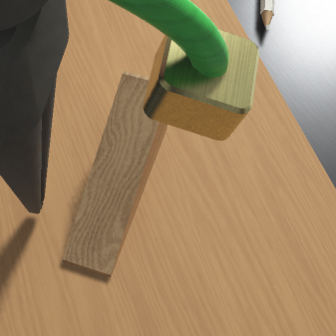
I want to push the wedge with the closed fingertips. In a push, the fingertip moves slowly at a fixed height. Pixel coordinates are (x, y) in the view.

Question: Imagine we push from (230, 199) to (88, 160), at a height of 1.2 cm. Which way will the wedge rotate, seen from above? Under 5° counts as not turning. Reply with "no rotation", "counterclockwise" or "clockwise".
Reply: clockwise
